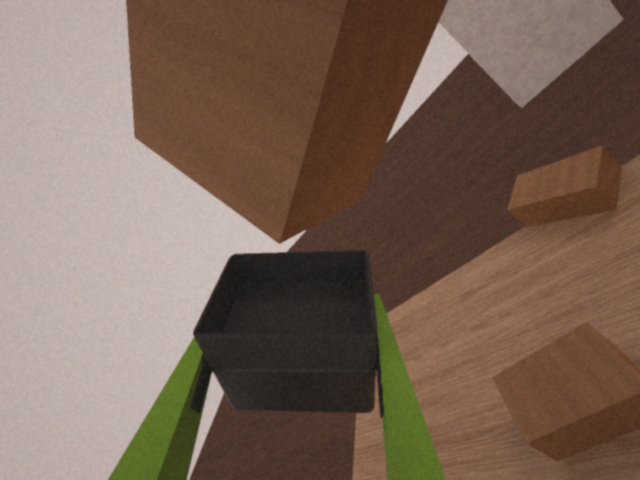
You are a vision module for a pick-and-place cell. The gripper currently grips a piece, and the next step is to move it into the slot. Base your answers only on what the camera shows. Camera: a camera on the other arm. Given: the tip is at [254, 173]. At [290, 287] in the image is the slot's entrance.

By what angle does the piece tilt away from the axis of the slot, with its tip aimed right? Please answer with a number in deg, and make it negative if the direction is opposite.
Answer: -21
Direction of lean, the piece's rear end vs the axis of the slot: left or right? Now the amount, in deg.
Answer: Right, 21°
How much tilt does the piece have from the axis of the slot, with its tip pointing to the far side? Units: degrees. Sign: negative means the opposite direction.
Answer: 6
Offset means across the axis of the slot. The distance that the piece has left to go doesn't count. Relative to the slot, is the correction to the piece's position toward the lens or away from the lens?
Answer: Toward the lens
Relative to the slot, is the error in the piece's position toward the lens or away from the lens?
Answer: Away from the lens
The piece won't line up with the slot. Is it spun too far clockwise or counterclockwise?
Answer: It's spun 32° too far clockwise.
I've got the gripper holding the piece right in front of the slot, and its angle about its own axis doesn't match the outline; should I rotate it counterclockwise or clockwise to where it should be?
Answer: Rotate it 32° counterclockwise.
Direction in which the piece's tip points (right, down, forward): [-0.29, 0.77, 0.56]
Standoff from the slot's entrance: 38 mm
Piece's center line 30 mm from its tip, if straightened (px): [224, 40]
